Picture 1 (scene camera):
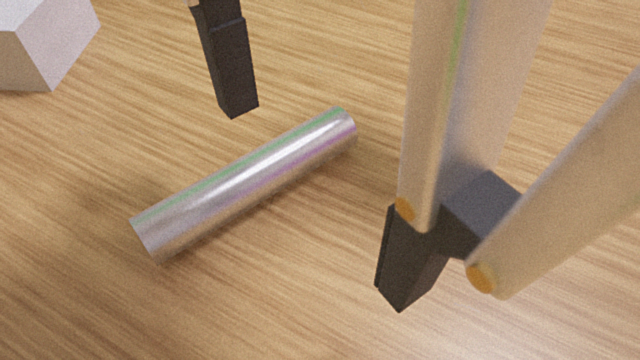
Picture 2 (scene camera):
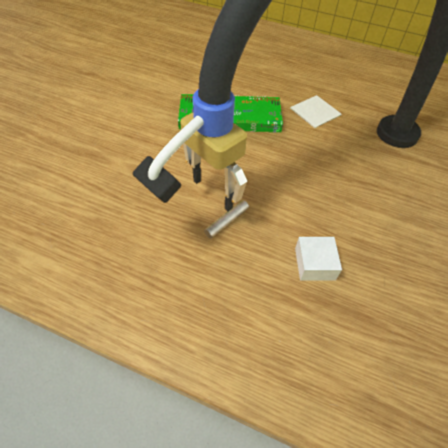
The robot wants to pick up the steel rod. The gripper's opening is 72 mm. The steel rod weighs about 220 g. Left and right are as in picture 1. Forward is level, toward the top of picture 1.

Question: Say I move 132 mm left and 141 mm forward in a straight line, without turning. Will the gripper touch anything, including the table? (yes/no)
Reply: no
